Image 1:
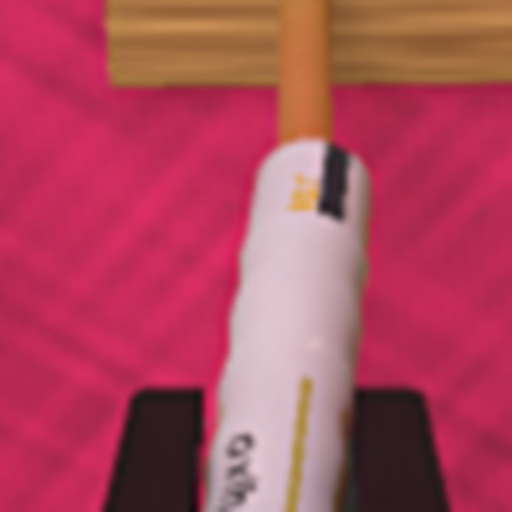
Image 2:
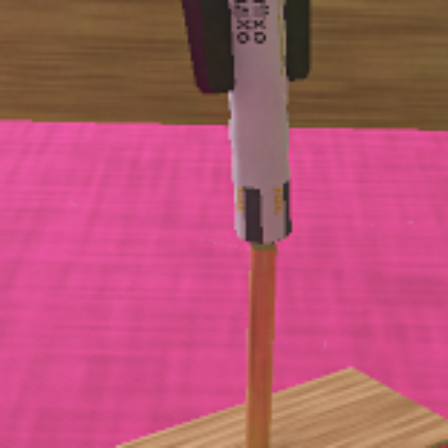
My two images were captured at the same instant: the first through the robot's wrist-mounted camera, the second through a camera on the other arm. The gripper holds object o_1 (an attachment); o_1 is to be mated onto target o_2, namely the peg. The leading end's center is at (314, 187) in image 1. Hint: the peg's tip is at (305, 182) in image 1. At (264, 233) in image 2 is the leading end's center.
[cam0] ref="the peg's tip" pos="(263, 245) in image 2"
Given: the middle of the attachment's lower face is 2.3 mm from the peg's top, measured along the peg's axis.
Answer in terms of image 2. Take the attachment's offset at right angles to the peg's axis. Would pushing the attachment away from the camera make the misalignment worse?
Yes

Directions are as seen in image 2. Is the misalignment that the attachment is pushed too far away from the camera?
Yes

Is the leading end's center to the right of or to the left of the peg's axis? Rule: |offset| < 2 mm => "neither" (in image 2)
neither

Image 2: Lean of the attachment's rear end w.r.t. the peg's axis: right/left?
left

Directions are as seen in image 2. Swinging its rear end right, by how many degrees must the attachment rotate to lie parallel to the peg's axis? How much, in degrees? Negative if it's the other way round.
4

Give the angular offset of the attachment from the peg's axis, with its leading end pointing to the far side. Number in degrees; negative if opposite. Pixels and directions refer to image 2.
3

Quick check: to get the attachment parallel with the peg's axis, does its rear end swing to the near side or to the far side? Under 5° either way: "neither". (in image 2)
neither
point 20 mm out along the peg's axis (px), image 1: (306, 316)
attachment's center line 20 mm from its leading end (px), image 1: (297, 322)
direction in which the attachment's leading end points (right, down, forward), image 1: [0.08, -0.42, 0.91]
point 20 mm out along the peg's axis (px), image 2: (266, 149)
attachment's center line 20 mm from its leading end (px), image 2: (259, 138)
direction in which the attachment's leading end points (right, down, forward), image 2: [0.05, 0.88, 0.48]
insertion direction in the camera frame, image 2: [-0.02, 0.90, 0.44]
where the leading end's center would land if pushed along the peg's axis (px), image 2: (263, 243)
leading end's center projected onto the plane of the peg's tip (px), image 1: (314, 173)

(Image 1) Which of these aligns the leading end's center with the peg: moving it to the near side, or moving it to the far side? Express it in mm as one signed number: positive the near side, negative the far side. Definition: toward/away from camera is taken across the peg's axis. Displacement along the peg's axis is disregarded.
-1
